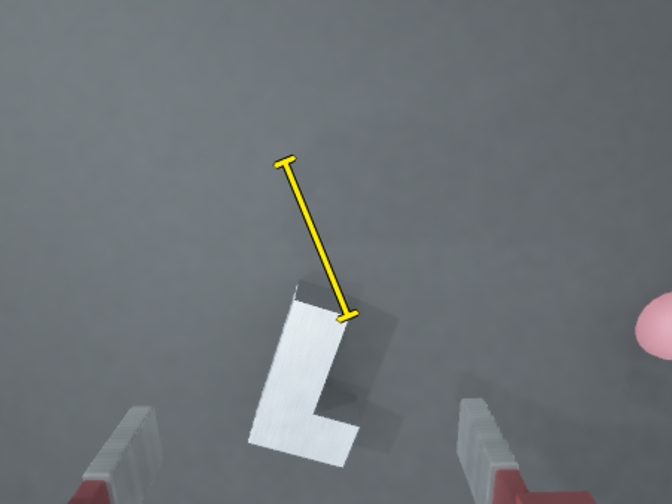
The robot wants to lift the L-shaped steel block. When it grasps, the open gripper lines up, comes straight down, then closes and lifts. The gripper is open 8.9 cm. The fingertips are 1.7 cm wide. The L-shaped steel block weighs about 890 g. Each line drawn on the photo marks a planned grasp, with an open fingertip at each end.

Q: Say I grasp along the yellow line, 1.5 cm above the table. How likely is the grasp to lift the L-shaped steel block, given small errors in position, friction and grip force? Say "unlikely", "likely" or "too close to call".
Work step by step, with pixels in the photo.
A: Open fingertips: (284, 161) and (347, 316)
Way in: a finger hits the L-shaped steel block at (332, 335).
Answer: unlikely
